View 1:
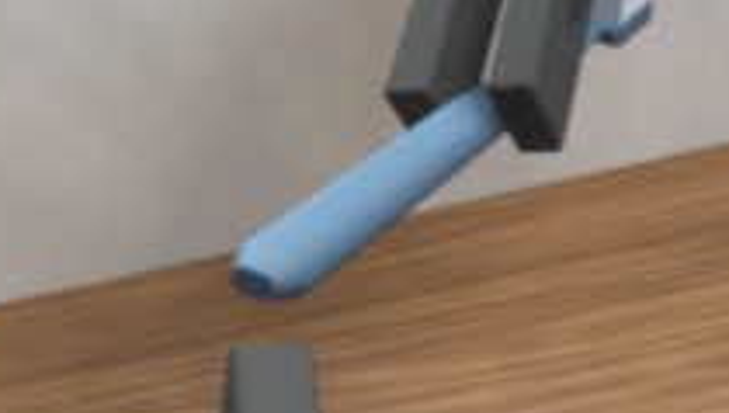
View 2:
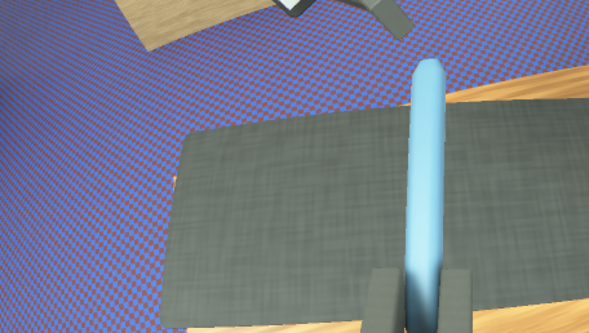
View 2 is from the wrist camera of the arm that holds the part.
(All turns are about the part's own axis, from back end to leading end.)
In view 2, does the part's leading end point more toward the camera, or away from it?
Away
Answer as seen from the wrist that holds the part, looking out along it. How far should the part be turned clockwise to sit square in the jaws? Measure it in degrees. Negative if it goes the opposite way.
17
